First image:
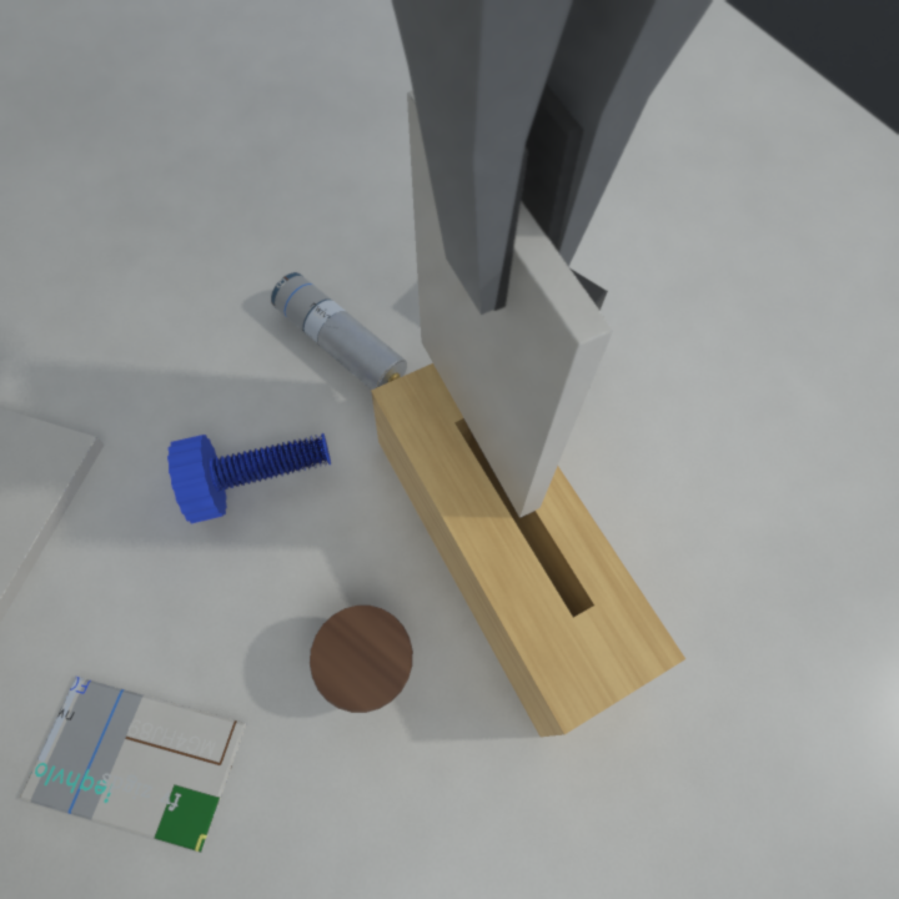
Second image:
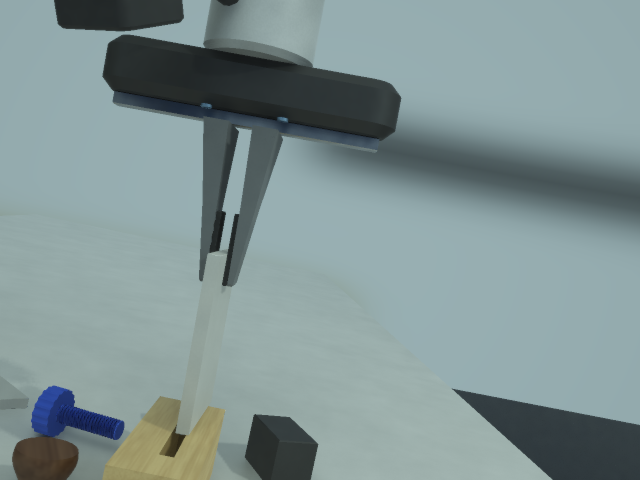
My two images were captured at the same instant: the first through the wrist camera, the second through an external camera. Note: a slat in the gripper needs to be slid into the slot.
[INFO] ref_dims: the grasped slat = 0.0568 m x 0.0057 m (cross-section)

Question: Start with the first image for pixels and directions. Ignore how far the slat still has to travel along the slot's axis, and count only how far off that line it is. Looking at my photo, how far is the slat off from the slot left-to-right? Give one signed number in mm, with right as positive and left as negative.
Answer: -16.3 mm
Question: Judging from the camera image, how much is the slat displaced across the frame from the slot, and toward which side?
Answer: 16.3 mm toward the left
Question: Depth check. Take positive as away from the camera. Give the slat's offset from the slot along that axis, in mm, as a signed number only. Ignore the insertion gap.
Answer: +20.7
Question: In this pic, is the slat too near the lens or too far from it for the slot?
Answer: Too far
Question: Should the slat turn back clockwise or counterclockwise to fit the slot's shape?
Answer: counterclockwise
